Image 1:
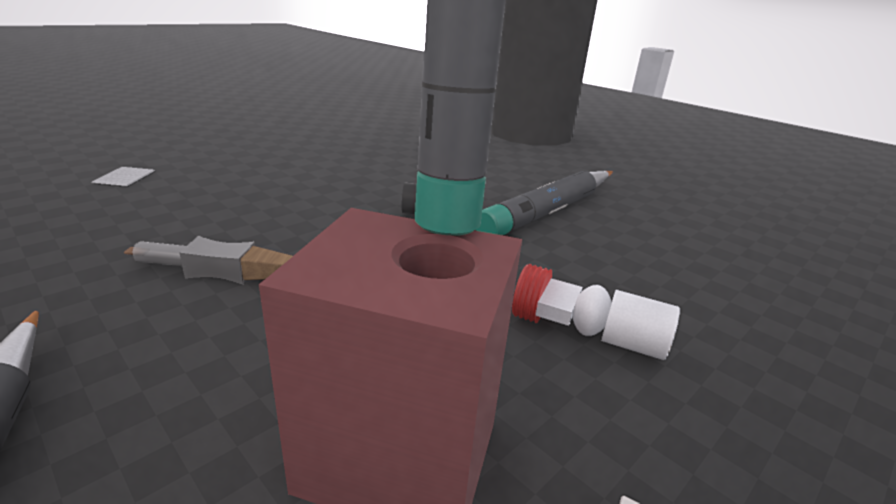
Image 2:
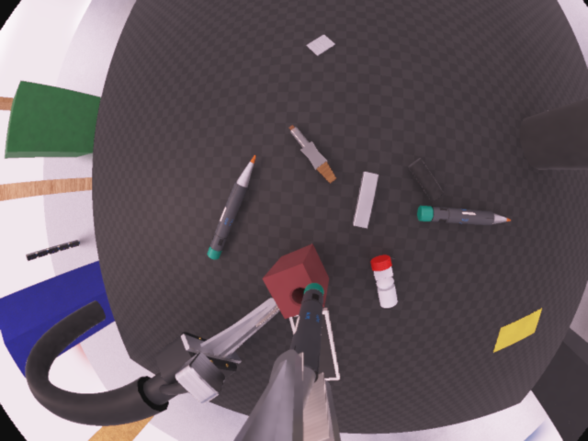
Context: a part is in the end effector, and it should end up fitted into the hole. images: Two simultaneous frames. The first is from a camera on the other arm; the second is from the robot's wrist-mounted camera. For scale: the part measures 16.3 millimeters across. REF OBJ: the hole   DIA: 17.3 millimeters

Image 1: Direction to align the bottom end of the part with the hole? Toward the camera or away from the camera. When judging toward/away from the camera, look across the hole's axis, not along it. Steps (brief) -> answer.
Image 1: leading end at x=447, y=224, hole at x=437, y=254
Image 2: leading end at x=314, y=290, hole at x=300, y=297
Let g be the gap along the axis, d the offset away from image 1's camera, and s the offset to the right in image 1
s ≈ 1.9 mm
In image 1 it looks 7.6 mm out along the axis: 0.87 g + 0.48 d = 7.6
In image 2 it looks -9.1 mm out along the axis: 0.51 g - 0.74 d + 0.44 s = -9.1
Solving: g = 1.0 mm, d = 14.1 mm
Answer: Toward

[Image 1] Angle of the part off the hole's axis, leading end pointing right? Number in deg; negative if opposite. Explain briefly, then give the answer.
Leading end at x=447, y=224
30 mm back along its center line: x=457, y=99
If it were straight, that would be at x=456, y=101
The difference has a component of 1.3 px right
At about 4.52 px/mm, that's 1.3 / 4.52 = 0.3 mm
Its rear end leans asin(0.3 / 30) = 1° that way, so its leading end points left
Answer: -1

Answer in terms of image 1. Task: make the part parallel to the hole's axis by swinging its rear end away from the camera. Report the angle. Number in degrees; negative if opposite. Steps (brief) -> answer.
Leading end at x=447, y=224
30 mm back along its center line: x=457, y=99
If it were straight, that would be at x=456, y=101
The difference has a component of 2.4 px away from the camera
At about 0.96 px/mm, that's 2.4 / 0.96 = 2.5 mm
Its rear end leans asin(2.5 / 30) = 5° that way, so its leading end points toward the camera
Answer: -5
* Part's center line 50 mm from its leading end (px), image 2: x=309, y=322
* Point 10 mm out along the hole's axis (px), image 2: x=298, y=302
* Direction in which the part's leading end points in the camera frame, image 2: [0.11, -0.10, 0.99]
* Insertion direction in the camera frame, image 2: [0.18, -0.14, 0.97]
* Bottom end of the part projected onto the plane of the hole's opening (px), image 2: x=314, y=290
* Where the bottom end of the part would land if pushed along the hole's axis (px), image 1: x=447, y=227

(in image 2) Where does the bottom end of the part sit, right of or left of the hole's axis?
Right

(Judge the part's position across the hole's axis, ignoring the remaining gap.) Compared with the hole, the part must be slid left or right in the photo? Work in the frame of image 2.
Left
